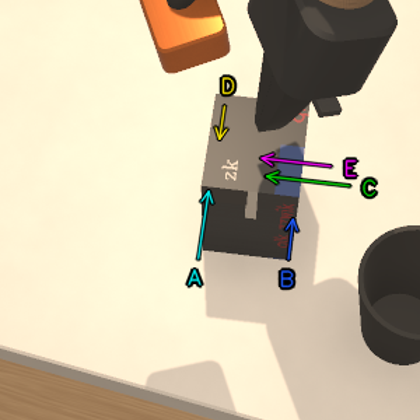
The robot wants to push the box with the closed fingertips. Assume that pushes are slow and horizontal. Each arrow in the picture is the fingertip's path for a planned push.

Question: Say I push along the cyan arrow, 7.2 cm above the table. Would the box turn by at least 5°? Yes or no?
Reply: Yes
